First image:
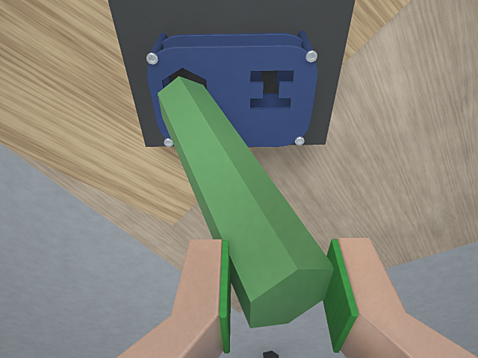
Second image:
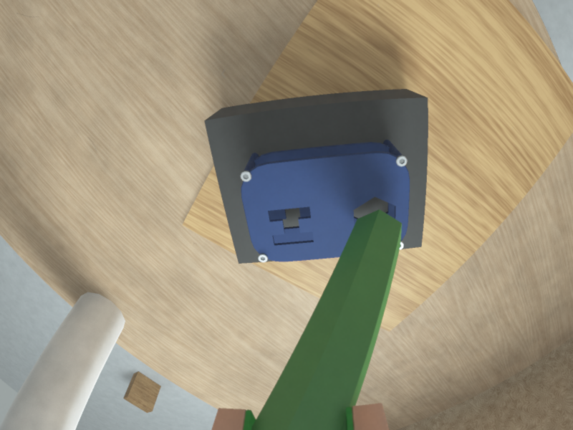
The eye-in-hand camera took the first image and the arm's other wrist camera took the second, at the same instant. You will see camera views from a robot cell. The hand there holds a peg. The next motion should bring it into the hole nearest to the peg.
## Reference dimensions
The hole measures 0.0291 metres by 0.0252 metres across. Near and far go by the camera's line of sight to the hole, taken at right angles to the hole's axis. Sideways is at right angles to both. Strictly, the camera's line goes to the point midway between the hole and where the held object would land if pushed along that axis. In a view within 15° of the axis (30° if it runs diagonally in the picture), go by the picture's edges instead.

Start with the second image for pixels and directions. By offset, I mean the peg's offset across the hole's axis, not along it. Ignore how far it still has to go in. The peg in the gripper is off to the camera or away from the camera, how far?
Away from the camera, 0.9 mm.
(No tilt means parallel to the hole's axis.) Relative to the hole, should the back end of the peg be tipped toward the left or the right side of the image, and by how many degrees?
Toward the right side, 21 degrees
